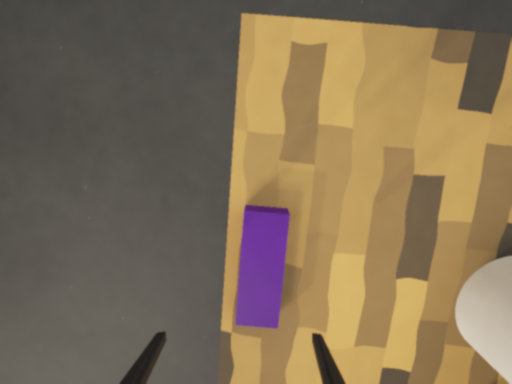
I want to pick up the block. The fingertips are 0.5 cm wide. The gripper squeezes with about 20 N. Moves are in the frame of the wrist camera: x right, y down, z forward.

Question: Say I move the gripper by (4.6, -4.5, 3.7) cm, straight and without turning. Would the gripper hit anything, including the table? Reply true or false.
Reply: false

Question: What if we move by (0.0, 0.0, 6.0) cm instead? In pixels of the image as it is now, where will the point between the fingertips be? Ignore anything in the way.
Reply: (244, 290)

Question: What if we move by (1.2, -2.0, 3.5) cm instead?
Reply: (263, 269)

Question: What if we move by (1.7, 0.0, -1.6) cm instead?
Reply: (280, 356)

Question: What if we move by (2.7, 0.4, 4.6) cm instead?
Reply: (289, 305)

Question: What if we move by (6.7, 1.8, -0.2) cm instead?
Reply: (396, 381)

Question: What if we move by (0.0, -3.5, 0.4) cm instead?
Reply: (239, 254)
